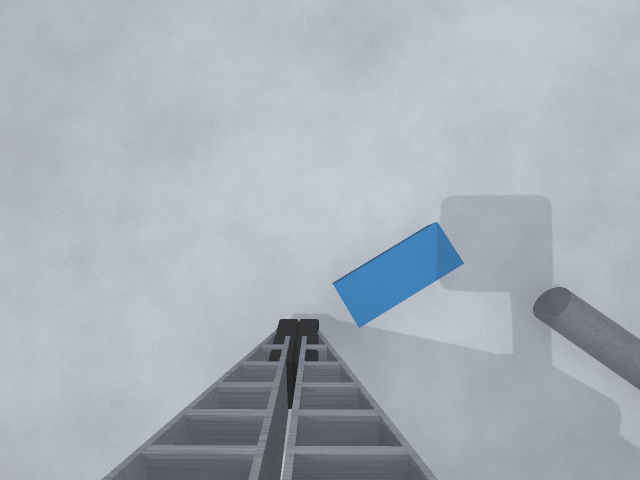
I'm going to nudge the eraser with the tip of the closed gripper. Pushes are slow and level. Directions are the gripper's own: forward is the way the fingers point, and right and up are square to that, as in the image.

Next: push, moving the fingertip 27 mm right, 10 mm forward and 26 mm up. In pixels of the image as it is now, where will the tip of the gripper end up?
(360, 275)

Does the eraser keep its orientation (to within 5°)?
No

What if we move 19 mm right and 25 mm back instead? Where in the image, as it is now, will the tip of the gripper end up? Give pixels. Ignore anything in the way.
(347, 383)

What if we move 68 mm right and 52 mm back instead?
(543, 460)

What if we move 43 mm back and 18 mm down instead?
(290, 475)
